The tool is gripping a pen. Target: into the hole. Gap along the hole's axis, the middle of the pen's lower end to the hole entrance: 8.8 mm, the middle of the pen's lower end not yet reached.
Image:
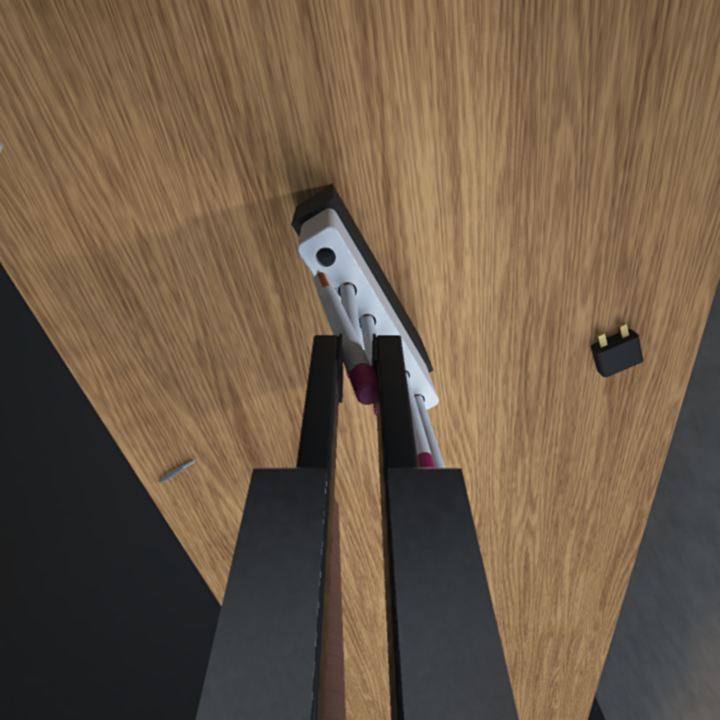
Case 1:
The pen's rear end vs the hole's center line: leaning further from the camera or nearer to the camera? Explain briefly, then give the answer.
If it were straight, the pen would be seen about 20° from end-on
It's seen about 18° from end-on
Its rear end leans 20 - 18 = 2° nearer to the camera, so its leading end points further from the camera
So: nearer

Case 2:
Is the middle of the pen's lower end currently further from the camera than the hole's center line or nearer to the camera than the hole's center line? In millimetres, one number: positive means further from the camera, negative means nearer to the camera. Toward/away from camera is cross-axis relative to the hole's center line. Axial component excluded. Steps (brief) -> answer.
Leading end at [317, 271], hole at [325, 257]
Gap along the axis ≈ 8.8 mm
Pushed straight in, it lands at [317, 266]
Its miss has a component of 9.4 px further from the camera
Scale that way ≈ 1.52 px/mm
Offset = 9.4 / 1.52 = 6.2 mm
So: 6.2

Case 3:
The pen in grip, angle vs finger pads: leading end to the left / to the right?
left

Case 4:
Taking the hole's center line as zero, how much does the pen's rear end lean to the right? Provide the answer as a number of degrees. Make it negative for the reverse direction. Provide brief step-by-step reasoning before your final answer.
Leading end at [317, 271]
50 mm back along its center line: [329, 299]
If it were straight, that would be at [316, 303]
The difference has a component of 13.4 px to the right
At about 1.9 px/mm, that's 13.4 / 1.9 = 7.1 mm
Its rear end leans asin(7.1 / 50) = 8° that way, so its leading end points to the left
So: 8
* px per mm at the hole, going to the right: 1.6
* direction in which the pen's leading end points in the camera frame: [-0.21, -0.48, 0.85]
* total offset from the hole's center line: 7.8 mm
